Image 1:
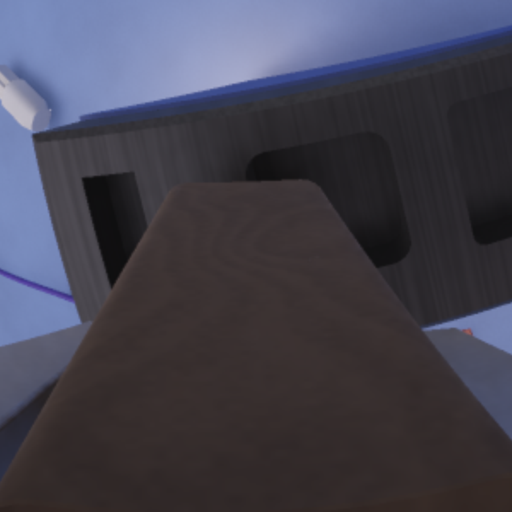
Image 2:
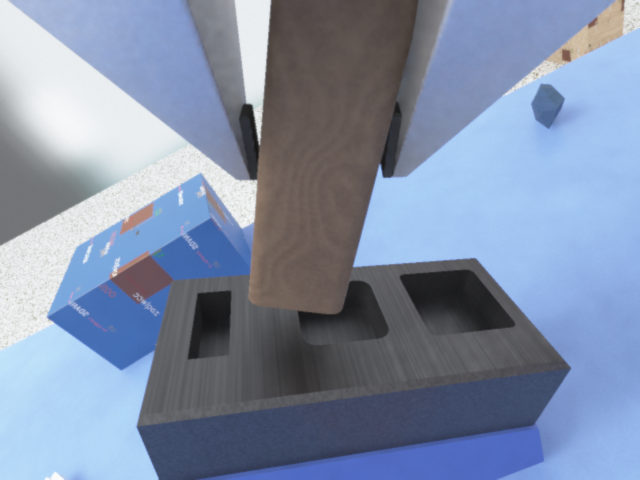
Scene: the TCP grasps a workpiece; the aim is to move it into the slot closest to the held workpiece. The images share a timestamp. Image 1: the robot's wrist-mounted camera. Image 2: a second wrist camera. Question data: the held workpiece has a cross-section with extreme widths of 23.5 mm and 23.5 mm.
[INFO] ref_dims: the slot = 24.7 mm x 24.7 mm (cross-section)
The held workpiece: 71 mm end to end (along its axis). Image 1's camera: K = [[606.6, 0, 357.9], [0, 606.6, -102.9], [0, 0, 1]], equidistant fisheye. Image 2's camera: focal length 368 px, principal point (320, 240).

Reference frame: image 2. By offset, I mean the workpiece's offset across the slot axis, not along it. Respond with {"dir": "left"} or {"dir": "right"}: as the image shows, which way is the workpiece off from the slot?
{"dir": "left"}
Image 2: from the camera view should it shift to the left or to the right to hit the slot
to the right
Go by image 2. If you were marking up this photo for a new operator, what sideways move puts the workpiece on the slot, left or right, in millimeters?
Right, 12.2 mm
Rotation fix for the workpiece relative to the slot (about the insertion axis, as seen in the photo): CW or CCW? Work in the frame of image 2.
CCW
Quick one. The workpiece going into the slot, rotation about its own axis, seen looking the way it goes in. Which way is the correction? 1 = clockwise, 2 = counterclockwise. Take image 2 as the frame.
2
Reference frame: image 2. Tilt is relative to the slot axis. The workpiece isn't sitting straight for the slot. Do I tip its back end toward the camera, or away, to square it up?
Toward
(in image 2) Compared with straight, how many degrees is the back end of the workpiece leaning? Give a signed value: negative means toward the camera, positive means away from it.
+2°
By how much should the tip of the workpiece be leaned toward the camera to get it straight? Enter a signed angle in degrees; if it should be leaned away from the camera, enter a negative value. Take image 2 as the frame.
-2°
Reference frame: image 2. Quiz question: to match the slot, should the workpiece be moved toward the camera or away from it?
Away from it
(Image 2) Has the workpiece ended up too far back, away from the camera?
No
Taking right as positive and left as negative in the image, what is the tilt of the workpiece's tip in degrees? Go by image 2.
-7°
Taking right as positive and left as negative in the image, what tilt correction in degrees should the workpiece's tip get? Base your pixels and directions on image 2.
7°
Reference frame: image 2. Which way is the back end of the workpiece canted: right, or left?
It's canted right.
